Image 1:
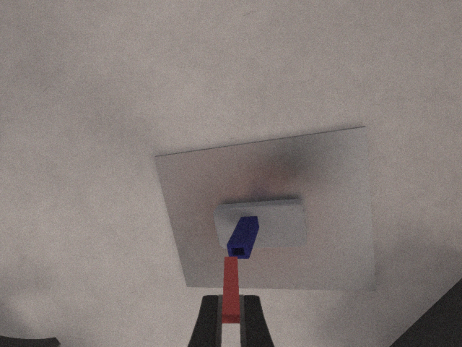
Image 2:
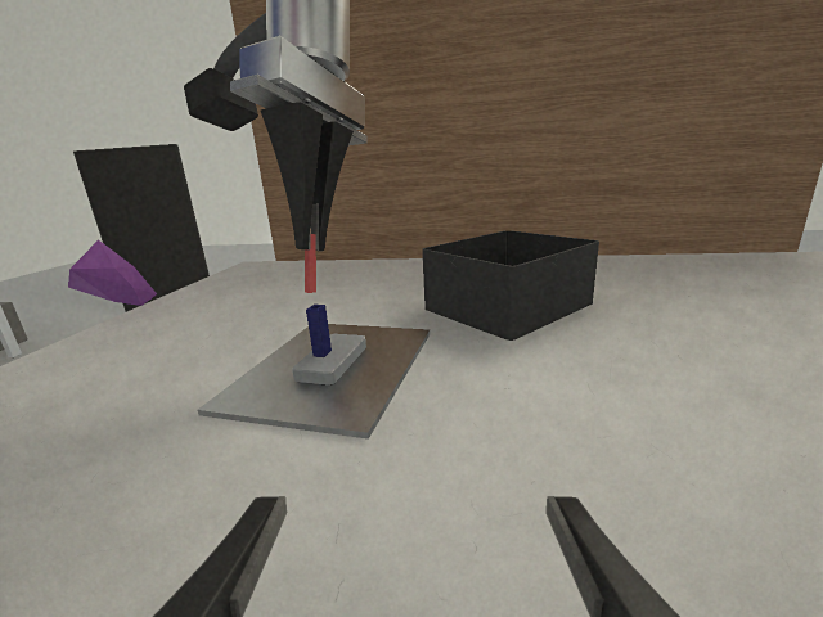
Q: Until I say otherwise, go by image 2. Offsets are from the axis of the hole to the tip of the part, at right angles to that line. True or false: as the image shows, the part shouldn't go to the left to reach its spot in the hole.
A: True
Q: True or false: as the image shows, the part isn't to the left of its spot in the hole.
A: False
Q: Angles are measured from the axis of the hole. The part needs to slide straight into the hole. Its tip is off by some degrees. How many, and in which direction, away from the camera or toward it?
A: 12.8 degrees, toward the camera.
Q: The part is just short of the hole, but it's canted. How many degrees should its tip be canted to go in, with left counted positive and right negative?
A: -7.9°
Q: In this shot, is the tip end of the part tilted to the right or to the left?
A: It's tilted to the left.
